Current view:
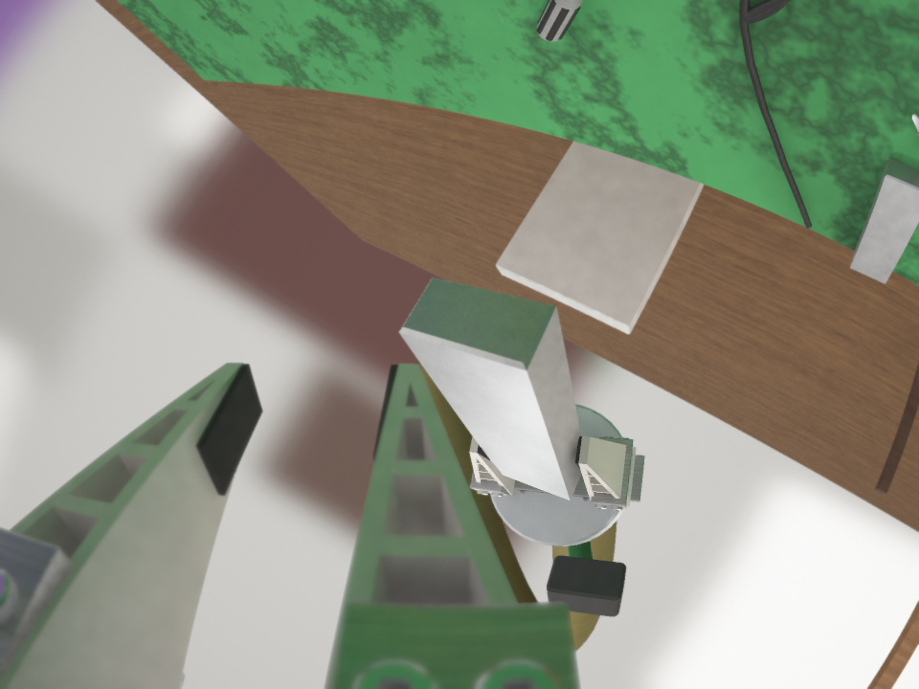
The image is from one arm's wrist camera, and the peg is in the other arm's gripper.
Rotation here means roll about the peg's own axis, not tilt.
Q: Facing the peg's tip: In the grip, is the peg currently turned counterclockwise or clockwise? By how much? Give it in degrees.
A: Clockwise, 14°

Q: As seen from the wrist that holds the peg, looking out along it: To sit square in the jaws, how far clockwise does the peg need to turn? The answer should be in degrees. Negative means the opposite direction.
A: +14

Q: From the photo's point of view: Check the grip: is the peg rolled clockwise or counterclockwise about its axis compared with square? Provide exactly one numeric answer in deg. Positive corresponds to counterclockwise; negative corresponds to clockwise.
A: -14
